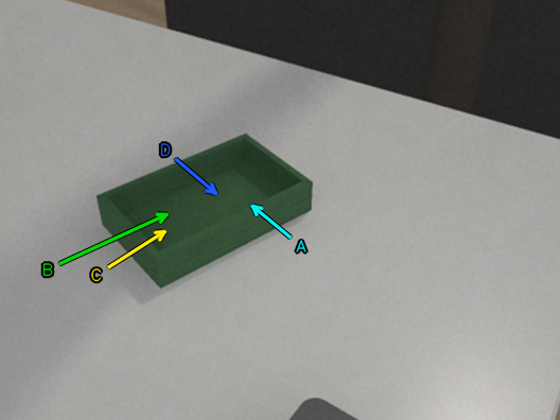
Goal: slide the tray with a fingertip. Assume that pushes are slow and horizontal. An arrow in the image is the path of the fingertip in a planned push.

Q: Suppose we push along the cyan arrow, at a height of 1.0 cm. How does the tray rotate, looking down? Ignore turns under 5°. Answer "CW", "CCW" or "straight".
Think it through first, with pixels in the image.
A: The push goes from (289, 236) to (252, 206).
In the image, it goes mostly left.
The center of mass is at (207, 207).
The push's line passes above the center of mass.
Pushing left, above the center of mass, turns it counterclockwise.
Answer: CCW
